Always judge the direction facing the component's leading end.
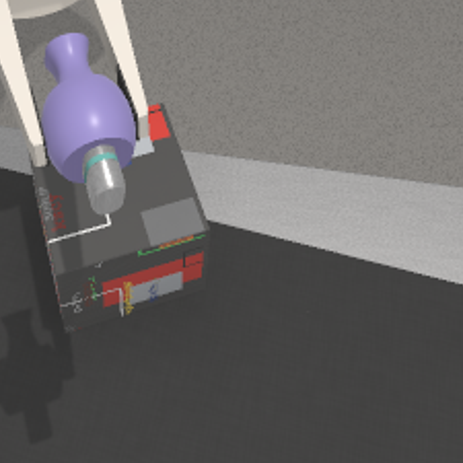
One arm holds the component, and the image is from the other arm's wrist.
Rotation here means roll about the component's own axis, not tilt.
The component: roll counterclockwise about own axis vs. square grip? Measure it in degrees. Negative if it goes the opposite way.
-7
